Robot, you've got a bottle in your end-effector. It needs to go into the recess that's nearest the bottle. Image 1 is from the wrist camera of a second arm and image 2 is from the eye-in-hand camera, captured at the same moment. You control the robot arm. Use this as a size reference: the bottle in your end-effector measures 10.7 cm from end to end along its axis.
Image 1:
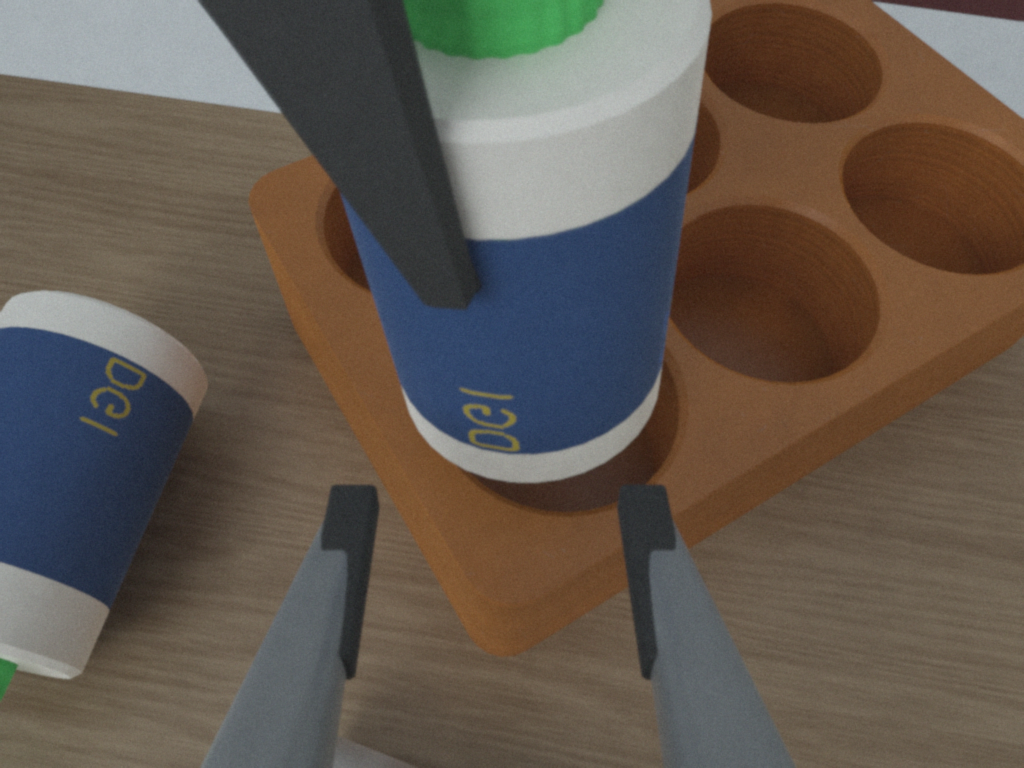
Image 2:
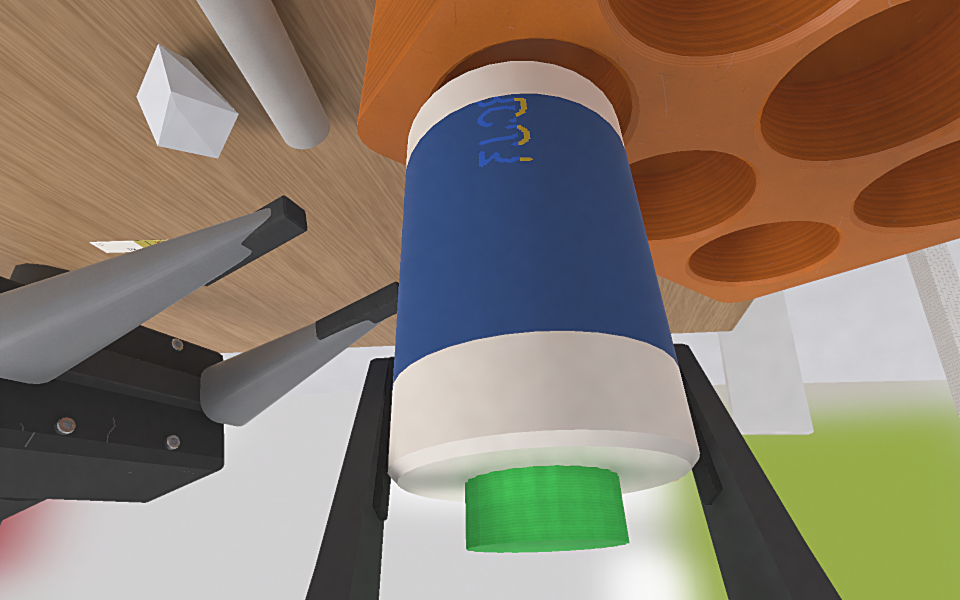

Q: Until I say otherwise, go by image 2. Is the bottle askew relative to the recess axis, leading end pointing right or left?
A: Left

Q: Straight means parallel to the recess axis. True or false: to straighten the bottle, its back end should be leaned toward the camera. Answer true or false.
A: false

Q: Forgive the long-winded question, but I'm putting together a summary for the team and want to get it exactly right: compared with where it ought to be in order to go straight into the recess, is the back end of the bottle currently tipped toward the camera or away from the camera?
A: Toward
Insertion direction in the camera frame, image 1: [-0.02, 0.49, 0.87]
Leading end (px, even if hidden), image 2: [512, 151]

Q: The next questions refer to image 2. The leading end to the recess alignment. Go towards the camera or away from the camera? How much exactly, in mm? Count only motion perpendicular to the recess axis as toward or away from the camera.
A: 7 mm away

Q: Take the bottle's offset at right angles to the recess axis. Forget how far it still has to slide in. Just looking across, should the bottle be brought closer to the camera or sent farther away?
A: farther away
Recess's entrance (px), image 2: [529, 128]
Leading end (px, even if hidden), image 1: [530, 375]

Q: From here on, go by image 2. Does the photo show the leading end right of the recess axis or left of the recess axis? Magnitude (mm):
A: 5 mm left

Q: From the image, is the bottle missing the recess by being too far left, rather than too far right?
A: Yes
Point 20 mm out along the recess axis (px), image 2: [530, 179]
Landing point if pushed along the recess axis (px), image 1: [527, 404]
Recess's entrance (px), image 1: [560, 395]
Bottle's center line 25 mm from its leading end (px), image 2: [517, 216]
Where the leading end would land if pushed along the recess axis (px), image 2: [512, 112]
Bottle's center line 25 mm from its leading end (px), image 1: [525, 308]
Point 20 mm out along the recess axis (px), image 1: [567, 355]

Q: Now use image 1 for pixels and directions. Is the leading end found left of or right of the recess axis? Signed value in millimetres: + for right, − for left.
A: -8

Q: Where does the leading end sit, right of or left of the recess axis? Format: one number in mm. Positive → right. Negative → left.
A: -8
